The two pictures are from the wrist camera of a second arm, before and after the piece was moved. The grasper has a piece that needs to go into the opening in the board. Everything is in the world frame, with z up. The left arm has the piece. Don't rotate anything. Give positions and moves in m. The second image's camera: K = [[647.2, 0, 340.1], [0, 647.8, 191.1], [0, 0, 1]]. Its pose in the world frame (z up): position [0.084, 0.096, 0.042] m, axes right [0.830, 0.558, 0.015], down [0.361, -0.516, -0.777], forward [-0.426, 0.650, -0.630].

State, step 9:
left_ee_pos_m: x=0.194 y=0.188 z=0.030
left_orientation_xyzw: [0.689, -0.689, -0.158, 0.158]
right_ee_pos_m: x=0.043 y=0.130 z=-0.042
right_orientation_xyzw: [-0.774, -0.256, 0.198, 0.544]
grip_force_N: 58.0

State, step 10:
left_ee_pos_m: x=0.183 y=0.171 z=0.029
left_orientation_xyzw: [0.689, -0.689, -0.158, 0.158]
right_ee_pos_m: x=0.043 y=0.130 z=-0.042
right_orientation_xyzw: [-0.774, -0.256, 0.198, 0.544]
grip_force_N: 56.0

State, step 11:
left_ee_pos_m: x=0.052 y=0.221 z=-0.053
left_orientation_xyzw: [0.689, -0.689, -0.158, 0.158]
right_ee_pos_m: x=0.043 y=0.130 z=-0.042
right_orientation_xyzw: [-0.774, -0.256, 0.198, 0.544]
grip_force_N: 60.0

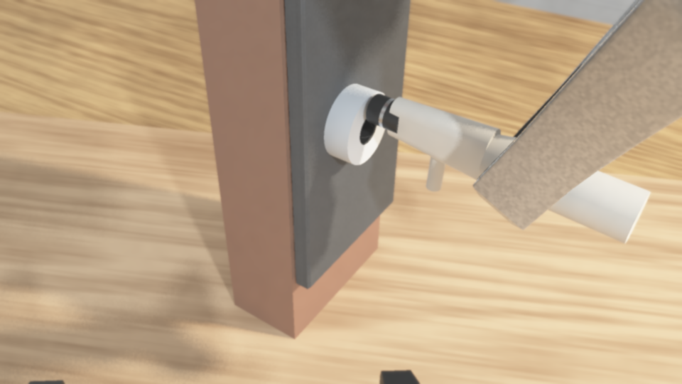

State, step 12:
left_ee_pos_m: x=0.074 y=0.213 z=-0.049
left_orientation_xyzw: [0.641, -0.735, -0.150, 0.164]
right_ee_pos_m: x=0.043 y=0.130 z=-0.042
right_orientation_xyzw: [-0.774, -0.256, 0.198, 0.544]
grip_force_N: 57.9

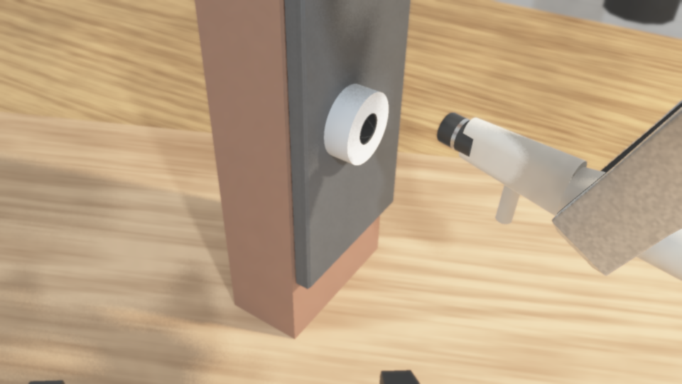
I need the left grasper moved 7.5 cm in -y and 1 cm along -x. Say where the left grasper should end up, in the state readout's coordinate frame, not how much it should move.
x=0.064 y=0.138 z=-0.049
